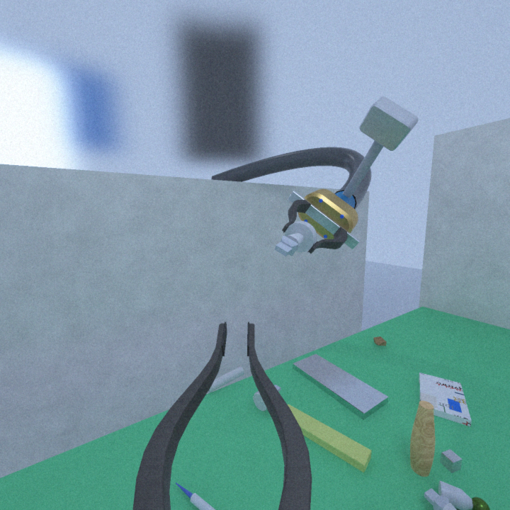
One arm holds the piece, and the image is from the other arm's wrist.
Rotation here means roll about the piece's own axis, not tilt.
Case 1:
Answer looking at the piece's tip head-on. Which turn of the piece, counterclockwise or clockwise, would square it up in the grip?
Clockwise
